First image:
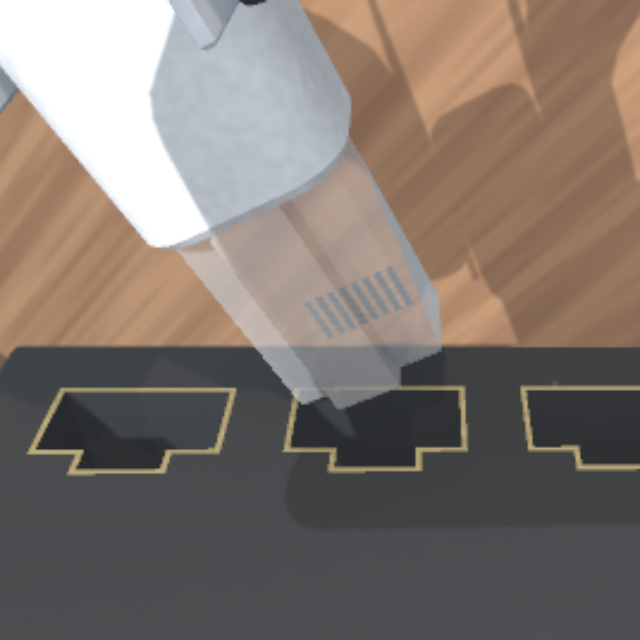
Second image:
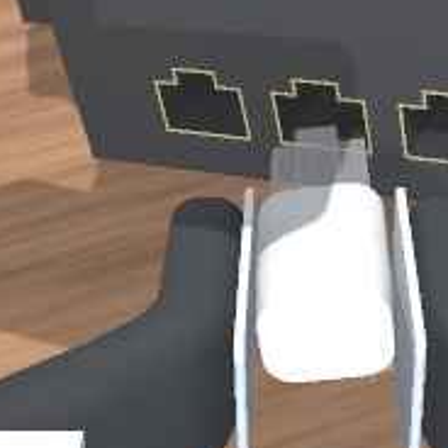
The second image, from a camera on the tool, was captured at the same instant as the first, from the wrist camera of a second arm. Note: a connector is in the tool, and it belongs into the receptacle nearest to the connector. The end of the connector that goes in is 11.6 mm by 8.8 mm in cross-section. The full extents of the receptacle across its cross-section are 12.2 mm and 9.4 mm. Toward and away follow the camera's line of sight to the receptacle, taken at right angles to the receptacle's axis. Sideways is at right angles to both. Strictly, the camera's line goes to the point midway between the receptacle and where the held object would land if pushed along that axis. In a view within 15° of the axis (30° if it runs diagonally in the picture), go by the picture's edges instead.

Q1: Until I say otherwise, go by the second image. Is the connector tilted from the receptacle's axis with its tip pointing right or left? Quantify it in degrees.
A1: left, 16°
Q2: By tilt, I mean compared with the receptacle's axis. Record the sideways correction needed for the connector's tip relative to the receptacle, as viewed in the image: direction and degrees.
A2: Right, 16°
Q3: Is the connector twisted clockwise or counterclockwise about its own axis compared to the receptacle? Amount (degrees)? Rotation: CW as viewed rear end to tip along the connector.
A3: clockwise, 1°
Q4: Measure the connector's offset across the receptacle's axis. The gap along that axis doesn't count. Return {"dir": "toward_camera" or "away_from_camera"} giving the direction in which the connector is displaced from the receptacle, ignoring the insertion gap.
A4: {"dir": "away_from_camera"}
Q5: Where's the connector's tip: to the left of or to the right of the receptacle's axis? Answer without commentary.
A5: right
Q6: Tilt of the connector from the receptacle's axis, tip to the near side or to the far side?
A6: far side
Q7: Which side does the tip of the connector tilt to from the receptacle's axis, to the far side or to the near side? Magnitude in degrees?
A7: far side, 20°
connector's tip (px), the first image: [372, 352]
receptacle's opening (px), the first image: [378, 418]
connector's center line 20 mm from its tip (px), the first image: [202, 100]
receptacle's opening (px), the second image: [321, 122]
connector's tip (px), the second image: [321, 164]
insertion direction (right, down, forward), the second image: [0.41, -0.61, 0.68]
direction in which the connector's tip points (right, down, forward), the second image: [0.00, -0.53, 0.84]
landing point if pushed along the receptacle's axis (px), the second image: [329, 152]
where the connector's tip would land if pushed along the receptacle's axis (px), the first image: [375, 383]
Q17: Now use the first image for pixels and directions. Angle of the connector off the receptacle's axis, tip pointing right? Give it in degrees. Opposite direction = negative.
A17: 25
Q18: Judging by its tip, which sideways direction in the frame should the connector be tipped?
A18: Left
